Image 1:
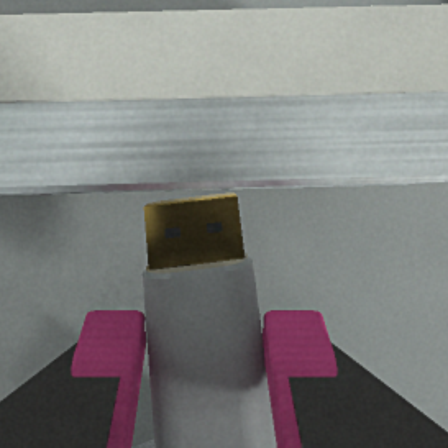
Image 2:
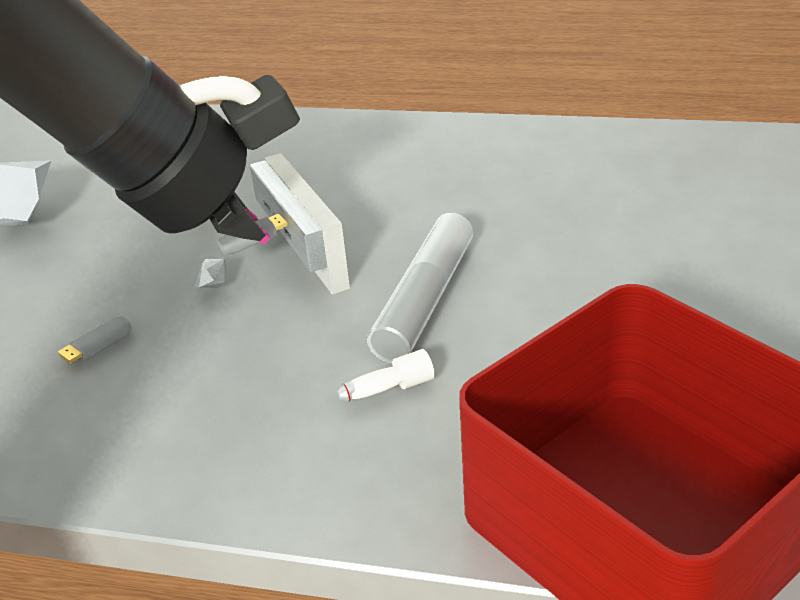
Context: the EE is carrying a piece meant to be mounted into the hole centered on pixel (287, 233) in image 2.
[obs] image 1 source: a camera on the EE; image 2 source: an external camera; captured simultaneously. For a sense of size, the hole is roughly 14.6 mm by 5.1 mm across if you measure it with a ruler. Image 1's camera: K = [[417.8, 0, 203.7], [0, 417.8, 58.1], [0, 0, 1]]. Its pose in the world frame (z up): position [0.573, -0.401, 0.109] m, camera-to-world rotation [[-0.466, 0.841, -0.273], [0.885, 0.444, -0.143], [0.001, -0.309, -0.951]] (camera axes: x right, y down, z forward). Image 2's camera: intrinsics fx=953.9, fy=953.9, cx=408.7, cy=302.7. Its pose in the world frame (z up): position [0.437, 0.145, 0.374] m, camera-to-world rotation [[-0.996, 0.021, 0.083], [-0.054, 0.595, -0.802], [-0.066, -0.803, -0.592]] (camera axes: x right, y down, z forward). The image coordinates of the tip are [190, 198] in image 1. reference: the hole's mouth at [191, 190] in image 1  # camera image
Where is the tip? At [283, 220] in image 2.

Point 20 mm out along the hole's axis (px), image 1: [193, 316]
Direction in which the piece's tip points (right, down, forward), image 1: [-0.11, -0.97, 0.23]
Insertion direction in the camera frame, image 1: [-0.03, -0.95, 0.31]
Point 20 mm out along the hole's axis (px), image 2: [259, 241]
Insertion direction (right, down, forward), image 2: [0.90, -0.31, 0.32]
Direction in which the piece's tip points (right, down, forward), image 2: [0.85, -0.42, 0.33]
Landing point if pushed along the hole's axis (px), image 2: [285, 219]
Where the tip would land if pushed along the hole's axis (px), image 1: [190, 189]

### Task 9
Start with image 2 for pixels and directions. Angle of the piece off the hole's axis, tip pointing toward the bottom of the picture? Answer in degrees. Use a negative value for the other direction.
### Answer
-7

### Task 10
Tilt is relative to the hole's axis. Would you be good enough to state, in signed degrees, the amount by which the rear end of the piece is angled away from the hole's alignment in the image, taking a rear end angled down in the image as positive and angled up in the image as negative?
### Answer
+7°

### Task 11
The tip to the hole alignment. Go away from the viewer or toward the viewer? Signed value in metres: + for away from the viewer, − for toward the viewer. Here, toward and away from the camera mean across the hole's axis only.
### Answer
+0.0060

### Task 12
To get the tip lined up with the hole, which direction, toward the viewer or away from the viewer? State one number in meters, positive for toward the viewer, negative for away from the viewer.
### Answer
-0.0060

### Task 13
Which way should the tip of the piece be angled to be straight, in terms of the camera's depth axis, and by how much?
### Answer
Toward the camera, 2°

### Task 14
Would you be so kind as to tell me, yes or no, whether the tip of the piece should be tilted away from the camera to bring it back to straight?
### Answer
No

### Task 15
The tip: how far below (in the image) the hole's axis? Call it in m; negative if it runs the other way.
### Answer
-0.0092

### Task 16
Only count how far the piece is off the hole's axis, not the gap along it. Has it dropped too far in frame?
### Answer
No

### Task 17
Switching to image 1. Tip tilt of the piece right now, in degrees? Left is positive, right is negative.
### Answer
+5°

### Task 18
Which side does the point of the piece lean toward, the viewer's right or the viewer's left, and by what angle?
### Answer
The viewer's left, 5°

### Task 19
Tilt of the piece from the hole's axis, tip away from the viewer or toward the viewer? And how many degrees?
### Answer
Toward, 5°

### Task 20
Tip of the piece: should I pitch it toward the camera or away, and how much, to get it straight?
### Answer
Away, 5°
